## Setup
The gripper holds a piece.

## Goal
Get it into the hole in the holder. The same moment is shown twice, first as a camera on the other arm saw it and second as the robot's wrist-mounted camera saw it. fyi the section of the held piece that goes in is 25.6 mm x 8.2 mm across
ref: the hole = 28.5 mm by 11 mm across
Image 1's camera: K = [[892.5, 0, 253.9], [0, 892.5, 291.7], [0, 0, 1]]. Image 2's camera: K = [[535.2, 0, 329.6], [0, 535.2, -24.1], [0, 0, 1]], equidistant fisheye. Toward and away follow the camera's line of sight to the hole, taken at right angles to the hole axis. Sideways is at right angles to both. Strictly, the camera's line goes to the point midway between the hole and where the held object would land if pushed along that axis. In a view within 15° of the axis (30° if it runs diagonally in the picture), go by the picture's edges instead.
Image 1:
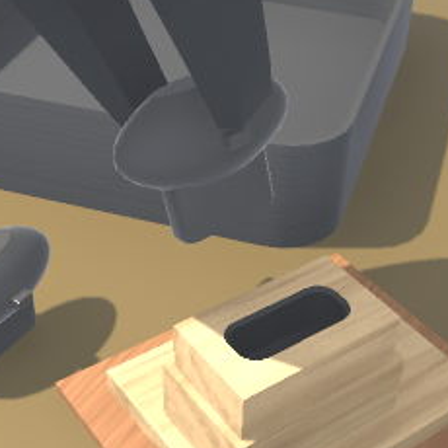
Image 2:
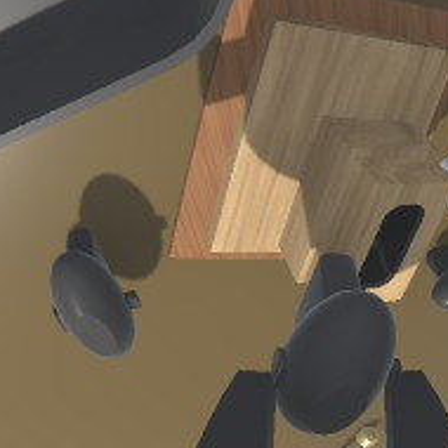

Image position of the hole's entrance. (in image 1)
[288, 321]
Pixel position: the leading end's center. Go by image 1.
[225, 219]
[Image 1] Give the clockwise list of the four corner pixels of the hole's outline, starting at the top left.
[221, 332], [322, 283], [353, 310], [251, 362]
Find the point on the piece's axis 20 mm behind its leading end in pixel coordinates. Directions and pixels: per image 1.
[206, 137]
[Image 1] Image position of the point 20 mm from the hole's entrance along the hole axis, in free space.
[294, 250]
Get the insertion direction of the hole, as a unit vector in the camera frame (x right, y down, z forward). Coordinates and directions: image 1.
[-0.04, 0.75, 0.66]
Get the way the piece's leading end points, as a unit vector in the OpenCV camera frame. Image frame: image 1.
[0.19, 0.85, 0.49]
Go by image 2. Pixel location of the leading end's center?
[323, 289]
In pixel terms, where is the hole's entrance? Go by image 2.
[389, 249]
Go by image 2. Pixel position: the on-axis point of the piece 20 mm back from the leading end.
[331, 359]
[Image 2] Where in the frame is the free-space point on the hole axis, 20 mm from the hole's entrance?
[428, 300]
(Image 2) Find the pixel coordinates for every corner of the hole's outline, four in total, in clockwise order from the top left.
[390, 208], [425, 206], [388, 284], [354, 288]
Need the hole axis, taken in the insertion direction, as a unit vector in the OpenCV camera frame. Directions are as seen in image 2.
[-0.38, -0.27, 0.88]
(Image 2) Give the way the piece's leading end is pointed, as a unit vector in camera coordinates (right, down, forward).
[-0.08, -0.26, 0.96]
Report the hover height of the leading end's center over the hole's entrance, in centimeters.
1.24 cm
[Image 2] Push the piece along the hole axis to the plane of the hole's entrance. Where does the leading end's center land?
[304, 254]
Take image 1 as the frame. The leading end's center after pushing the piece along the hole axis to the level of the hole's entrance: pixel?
[224, 261]
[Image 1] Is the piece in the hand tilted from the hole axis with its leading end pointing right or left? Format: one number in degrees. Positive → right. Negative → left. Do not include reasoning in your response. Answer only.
14
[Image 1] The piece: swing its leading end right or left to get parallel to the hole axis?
Left
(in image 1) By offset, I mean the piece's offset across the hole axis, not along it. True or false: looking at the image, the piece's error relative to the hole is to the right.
False
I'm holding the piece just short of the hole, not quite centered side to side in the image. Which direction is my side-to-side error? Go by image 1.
Leftward.
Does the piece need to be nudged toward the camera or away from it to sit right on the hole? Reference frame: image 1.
Toward it
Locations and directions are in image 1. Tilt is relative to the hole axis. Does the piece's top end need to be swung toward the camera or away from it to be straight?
The top end needs to be swung toward the camera.
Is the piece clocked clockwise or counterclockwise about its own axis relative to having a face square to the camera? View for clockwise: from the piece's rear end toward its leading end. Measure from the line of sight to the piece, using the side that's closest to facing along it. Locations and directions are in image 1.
Counterclockwise
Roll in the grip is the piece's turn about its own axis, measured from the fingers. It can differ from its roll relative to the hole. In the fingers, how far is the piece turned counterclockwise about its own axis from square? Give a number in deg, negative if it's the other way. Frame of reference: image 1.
-16
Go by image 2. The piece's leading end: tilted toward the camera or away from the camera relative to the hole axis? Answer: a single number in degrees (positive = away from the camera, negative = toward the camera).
9
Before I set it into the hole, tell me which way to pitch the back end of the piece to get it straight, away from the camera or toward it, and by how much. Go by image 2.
Away from the camera by 9°
